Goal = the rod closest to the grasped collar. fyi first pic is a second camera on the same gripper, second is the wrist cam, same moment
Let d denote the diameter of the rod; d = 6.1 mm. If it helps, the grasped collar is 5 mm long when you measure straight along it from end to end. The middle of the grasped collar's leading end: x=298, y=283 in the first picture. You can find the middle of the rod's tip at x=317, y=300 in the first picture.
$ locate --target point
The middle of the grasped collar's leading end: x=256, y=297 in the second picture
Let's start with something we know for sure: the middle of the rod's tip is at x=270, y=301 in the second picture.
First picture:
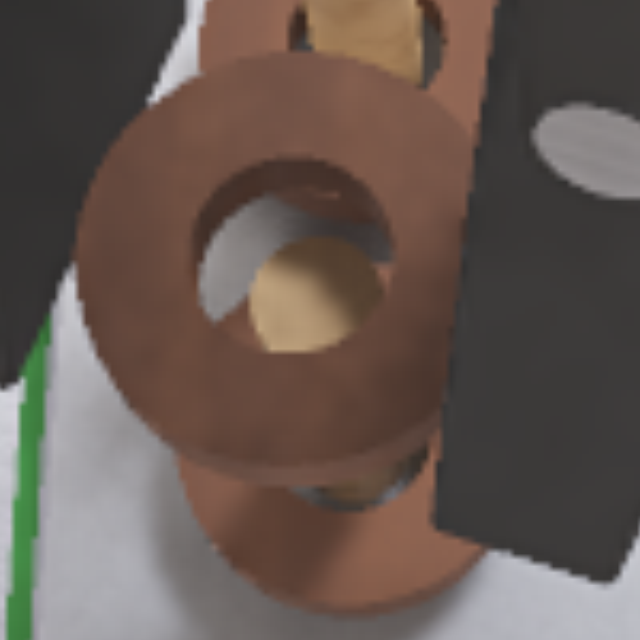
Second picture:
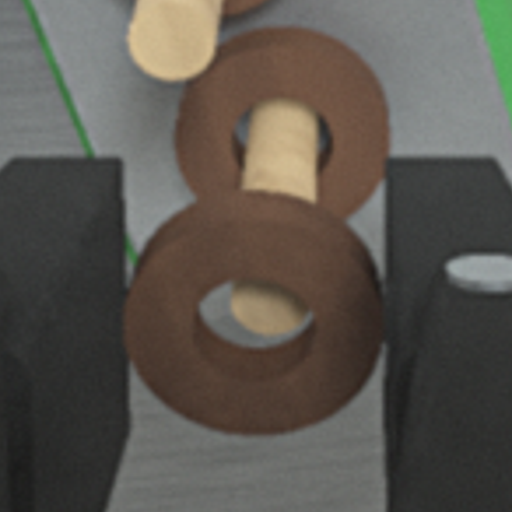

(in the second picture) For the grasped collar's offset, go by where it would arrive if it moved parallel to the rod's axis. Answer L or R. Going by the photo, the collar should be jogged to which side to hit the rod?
R
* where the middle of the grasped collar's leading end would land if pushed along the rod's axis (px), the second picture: x=256, y=296

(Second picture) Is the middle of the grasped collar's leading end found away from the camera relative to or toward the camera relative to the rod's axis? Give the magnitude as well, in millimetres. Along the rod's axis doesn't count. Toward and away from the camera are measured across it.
0 mm
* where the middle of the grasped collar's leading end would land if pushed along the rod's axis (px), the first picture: x=299, y=284
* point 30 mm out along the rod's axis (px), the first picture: x=256, y=56

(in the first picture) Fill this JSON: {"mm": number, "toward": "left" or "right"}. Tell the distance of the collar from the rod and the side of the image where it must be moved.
{"mm": 1, "toward": "right"}
